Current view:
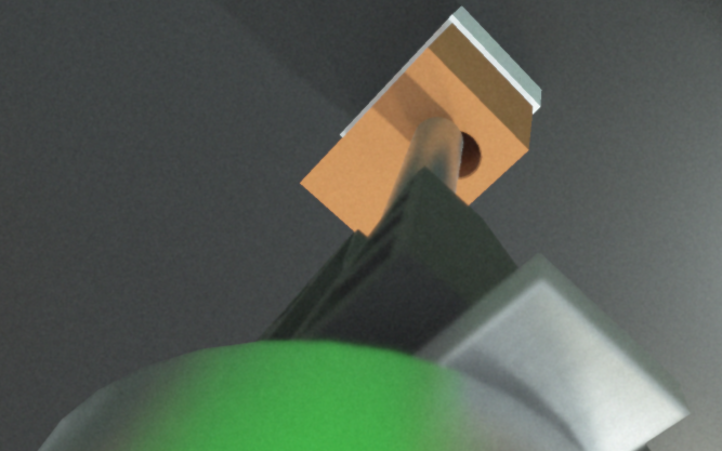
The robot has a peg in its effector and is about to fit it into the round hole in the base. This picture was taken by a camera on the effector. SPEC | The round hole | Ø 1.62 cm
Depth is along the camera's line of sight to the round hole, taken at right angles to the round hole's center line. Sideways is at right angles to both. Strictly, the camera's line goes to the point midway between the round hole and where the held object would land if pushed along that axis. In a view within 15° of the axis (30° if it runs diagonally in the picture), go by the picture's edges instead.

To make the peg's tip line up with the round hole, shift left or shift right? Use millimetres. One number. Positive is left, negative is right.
-7.0
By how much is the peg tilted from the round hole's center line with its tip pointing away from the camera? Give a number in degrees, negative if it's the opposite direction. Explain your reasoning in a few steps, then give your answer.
Tip at (438, 140)
20 mm back along its center line: (433, 159)
If it were straight, that would be at (428, 159)
The difference has a component of 2.1 px towards the camera
At about 3.19 px/mm, that's 2.1 / 3.19 = 0.7 mm
Its rear end leans asin(0.7 / 20) = 2° that way, so its tip points away from the camera
Final answer: 2
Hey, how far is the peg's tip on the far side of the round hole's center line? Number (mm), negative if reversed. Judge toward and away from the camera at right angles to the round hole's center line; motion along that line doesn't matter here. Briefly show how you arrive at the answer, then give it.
Tip at (438, 140), round hole at (455, 154)
Gap along the axis ≈ 3.3 mm
Pushed straight in, it lands at (439, 137)
Its miss has a component of 8.6 px towards the camera
Scale that way ≈ 2.91 px/mm
Offset = 8.6 / 2.91 = 3.0 mm
Final answer: -3.0
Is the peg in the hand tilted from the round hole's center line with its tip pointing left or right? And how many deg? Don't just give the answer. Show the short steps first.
Tip at (438, 140)
20 mm back along its center line: (433, 159)
If it were straight, that would be at (428, 159)
The difference has a component of 4.4 px right
At about 3.41 px/mm, that's 4.4 / 3.41 = 1.3 mm
Its rear end leans asin(1.3 / 20) = 4° that way, so its tip points left
Final answer: left, 4°
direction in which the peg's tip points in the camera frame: [0.00, -0.42, 0.91]
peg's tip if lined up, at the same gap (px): (454, 157)
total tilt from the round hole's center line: 4°
